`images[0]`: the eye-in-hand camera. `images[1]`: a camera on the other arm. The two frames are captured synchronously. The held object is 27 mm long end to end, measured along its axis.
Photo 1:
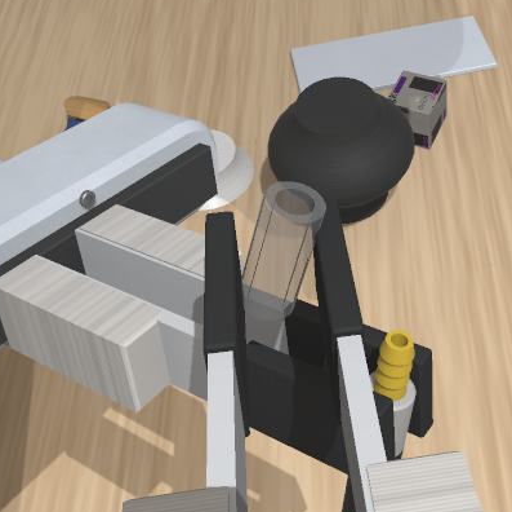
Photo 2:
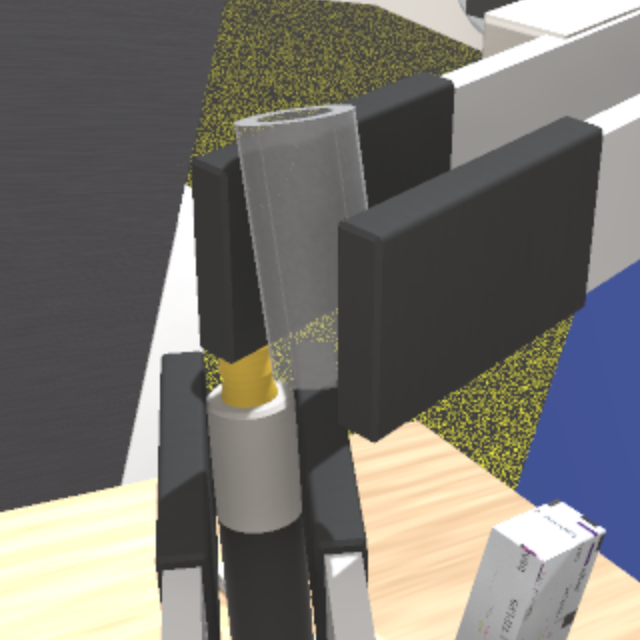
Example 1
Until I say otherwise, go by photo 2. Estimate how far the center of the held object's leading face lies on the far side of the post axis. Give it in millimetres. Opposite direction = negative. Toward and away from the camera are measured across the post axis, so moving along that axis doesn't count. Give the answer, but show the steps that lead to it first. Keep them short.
Photo 2: leading end at (331, 370), post at (239, 290)
Photo 1: leading end at (265, 299), post at (399, 340)
Let g be the gap along the axis, d the offset away from photo 2's camera, and s the offset to the right in photo 2
s ≈ 9.7 mm
In photo 2 it looks -9.3 mm out along the axis: 0.93 g + 0.38 d - 0.01 s = -9.3
In photo 1 it looks -29.2 mm across the axis (right is positive): 0.92 d - 0.4 s = -29.2
Solving: g = 1.3 mm, d = -27.5 mm
Final answer: -27.5

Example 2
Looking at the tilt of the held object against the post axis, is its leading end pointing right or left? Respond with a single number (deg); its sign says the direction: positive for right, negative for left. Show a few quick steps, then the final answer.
Leading end at (331, 370)
20 mm back along its center line: (304, 185)
If it were straight, that would be at (318, 190)
The difference has a component of 12.6 px left
At about 9.89 px/mm, that's 12.6 / 9.89 = 1.3 mm
Its rear end leans asin(1.3 / 20) = 4° that way, so its leading end points right
Final answer: +4

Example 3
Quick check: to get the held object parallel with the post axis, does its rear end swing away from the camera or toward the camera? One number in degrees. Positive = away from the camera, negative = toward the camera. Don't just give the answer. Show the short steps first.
If it were straight, the held object would be seen about 64° from end-on
It's seen about 72° from end-on
Its rear end leans 72 - 64 = 8° away from the camera, so its leading end points toward the camera
Final answer: -8
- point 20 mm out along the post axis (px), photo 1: (414, 267)
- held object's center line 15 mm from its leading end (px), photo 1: (281, 248)
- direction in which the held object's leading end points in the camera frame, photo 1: [-0.28, 0.79, 0.55]
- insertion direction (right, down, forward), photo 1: [-0.13, 0.83, 0.55]
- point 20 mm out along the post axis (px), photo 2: (225, 137)
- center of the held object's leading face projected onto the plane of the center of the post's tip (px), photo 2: (332, 381)
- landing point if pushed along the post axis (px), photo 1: (265, 304)

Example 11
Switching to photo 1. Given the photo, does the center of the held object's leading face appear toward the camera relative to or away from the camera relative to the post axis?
away

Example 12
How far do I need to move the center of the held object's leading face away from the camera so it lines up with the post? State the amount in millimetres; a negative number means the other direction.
-5.4
